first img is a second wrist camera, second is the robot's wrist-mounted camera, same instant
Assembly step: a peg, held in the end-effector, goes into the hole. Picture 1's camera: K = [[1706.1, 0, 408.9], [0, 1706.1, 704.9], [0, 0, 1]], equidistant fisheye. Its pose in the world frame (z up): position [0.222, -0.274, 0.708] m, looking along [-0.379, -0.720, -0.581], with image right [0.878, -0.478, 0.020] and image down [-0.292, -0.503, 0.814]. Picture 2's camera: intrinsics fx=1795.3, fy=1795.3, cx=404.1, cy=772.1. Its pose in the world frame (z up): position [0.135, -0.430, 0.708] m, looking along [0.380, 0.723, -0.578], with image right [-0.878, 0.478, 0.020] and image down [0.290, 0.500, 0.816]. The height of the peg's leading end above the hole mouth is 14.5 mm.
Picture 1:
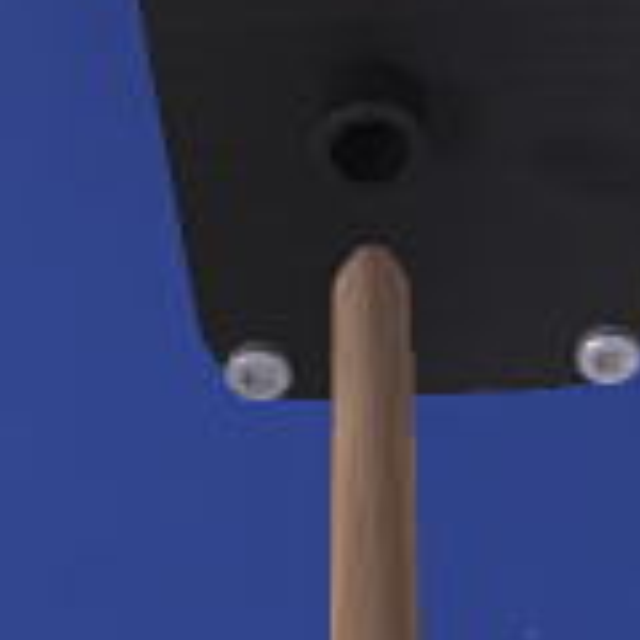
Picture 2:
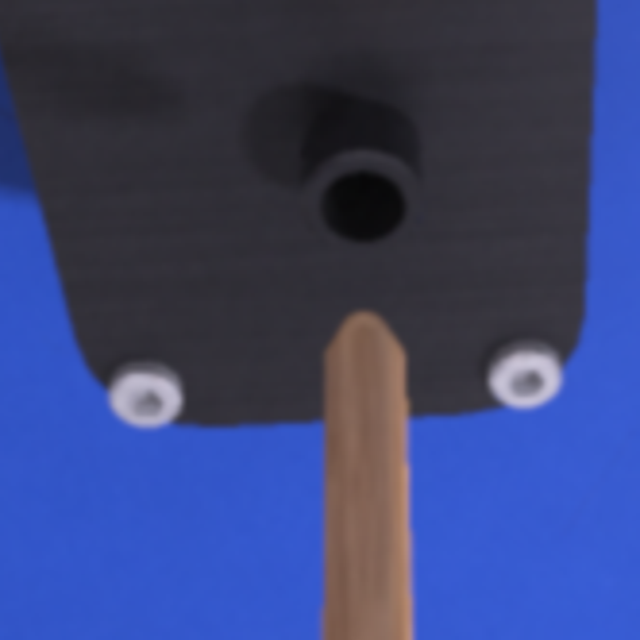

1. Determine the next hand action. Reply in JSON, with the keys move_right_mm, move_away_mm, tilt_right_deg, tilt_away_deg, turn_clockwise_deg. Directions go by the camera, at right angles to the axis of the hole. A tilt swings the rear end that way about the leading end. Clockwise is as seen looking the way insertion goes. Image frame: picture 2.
{"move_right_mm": 0.0, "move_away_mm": 0.1, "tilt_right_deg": 0, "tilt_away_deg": 0, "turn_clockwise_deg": 0}
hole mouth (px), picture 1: (371, 153)
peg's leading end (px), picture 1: (371, 259)
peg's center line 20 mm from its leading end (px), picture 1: (373, 437)
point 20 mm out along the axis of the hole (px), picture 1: (372, 303)
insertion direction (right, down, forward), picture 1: [-0.02, -0.81, 0.58]
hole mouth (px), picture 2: (363, 207)
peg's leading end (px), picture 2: (364, 328)
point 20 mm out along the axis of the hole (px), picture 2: (365, 379)
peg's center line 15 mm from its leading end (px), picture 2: (365, 471)
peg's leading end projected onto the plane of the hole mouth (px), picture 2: (363, 206)
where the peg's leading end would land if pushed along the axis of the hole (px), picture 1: (371, 153)
